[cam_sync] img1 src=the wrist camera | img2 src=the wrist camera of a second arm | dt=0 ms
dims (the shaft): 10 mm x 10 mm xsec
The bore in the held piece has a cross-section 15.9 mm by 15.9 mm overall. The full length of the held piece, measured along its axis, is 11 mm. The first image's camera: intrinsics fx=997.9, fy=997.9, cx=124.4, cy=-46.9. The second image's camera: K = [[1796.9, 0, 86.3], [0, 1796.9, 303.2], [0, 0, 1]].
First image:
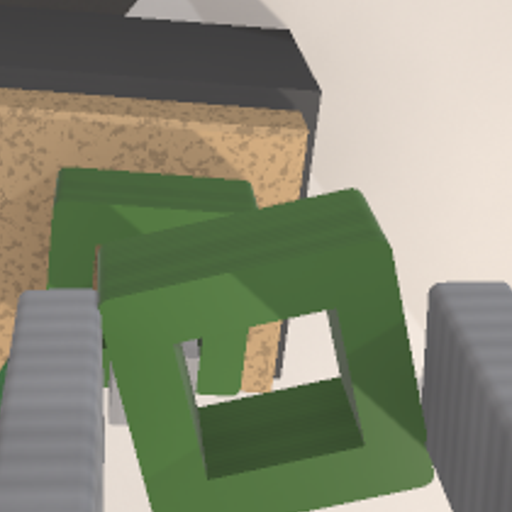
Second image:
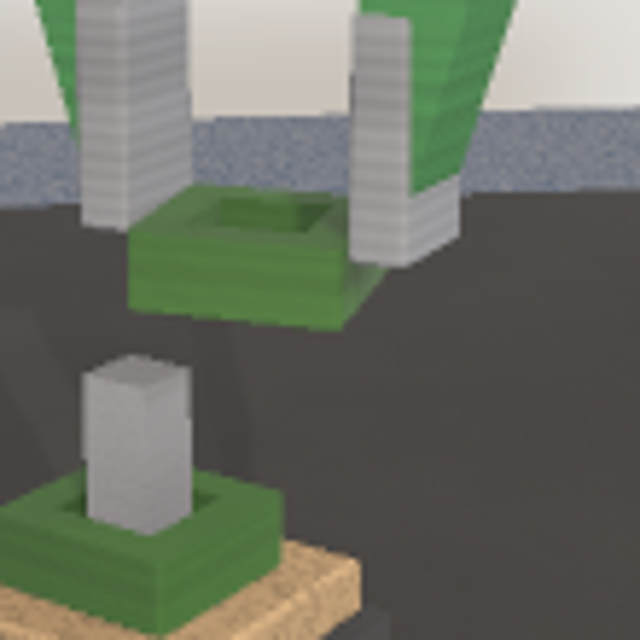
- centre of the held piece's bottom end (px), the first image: [254, 330]
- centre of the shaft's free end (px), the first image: [153, 391]
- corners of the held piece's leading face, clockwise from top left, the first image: [95, 243], [361, 184], [405, 411], [155, 465]
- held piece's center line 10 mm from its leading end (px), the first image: [269, 392]
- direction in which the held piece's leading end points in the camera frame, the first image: [-0.02, -0.24, 0.97]
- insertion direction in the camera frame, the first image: [-0.01, -0.24, 0.97]
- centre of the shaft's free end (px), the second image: [136, 371]
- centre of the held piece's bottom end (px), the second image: [260, 291]
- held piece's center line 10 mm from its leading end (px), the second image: [261, 218]
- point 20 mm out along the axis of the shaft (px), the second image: [133, 223]
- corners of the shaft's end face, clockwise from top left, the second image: [83, 374], [130, 354], [190, 368], [143, 388]
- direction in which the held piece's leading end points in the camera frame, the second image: [0.01, 0.96, 0.29]
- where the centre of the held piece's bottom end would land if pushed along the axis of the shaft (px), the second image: [260, 353]
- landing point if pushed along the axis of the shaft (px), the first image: [244, 283]
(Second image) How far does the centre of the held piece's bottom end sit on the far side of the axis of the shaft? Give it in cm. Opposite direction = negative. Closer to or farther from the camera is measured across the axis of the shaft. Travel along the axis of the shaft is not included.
+0.70
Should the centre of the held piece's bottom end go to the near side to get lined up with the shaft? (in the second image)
yes
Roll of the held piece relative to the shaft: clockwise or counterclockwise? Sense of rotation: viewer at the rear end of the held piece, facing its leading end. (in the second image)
counterclockwise
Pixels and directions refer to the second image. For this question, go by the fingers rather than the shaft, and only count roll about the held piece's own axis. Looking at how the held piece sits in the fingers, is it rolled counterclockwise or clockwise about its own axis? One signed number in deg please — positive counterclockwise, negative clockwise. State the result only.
+12
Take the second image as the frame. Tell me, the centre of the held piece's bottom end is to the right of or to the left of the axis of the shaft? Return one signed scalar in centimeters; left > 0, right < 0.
-1.64
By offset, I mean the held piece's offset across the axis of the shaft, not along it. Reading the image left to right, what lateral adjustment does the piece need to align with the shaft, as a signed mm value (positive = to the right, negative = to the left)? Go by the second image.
-16.4 mm
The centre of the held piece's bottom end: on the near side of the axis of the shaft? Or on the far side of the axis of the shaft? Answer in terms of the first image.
near side
